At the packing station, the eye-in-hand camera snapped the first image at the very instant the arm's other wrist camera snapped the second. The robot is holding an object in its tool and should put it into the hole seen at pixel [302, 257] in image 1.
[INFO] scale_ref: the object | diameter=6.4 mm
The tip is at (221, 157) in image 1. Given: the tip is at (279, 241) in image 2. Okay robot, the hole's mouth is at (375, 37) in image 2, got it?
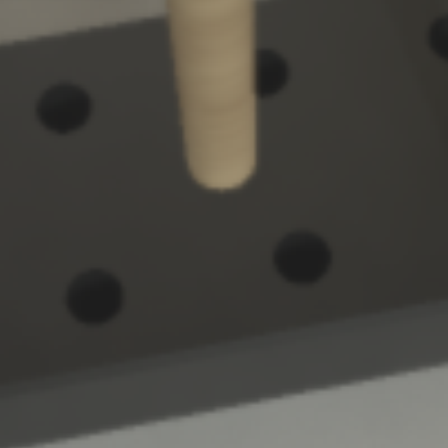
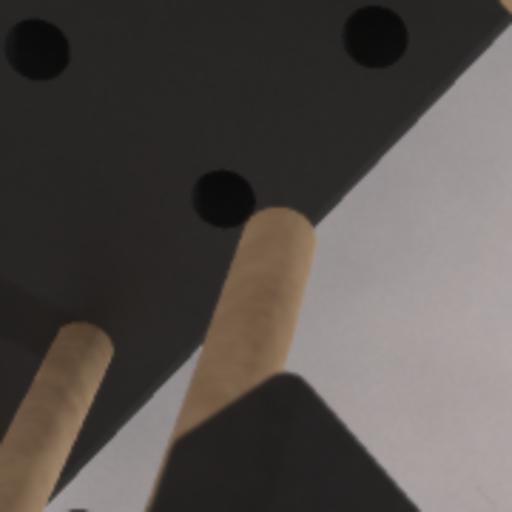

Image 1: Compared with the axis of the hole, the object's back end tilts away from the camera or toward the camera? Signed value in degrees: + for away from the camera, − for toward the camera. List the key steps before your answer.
If it were straight, the object would be seen about 23° from end-on
It's seen about 23° from end-on
Its back end leans 23 - 23 = 0°
Answer: 0

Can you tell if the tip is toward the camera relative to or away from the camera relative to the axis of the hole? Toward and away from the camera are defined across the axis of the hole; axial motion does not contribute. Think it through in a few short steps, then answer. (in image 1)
Image 1: tip at (221, 157), hole at (302, 257)
Image 2: tip at (279, 241), hole at (375, 37)
Let g be the gap along the axis, d the offset away from image 1's camera, and s the offset to the right in image 1
s ≈ -8.3 mm
In image 1 it looks 8.8 mm out along the axis: 0.33 g + 0.94 d + 0.07 s = 8.8
In image 2 it looks 19.0 mm out along the axis: 0.33 g - 0.58 d - 0.74 s = 19.0
Solving: g = 34.9 mm, d = -2.3 mm
Answer: Toward
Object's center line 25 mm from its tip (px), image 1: (211, 31)
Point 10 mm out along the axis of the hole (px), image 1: (304, 227)
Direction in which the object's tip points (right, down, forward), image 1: [0.00, 0.38, 0.93]
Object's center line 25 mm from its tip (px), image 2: (235, 384)
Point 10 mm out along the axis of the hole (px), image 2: (366, 70)
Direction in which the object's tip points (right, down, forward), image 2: [0.02, -0.39, 0.92]
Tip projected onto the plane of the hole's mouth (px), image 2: (323, 98)
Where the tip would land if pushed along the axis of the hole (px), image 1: (230, 274)
